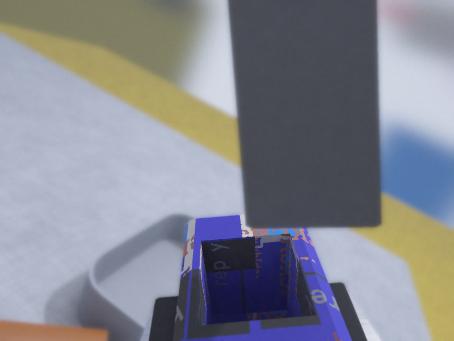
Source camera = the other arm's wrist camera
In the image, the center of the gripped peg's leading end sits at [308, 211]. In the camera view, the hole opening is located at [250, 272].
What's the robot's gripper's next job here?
Swing the gripped peg's back end 4 degrees to the right and 22 degrees nearer to the camera, pivoting on its tip. Turn it 14 degrees anticlockwise, as seen from its back end. Move the gripped peg 9.1 mm to the left. Then push it straight in.
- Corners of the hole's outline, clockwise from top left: [200, 240], [290, 233], [316, 315], [196, 325]
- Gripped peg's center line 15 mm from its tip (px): [303, 107]
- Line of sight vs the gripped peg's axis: 74 degrees
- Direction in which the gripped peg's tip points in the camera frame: [0.09, 0.99, 0.13]
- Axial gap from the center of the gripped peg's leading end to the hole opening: 14.0 mm
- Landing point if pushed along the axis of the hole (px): [303, 277]
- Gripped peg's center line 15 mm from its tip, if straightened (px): [316, 113]
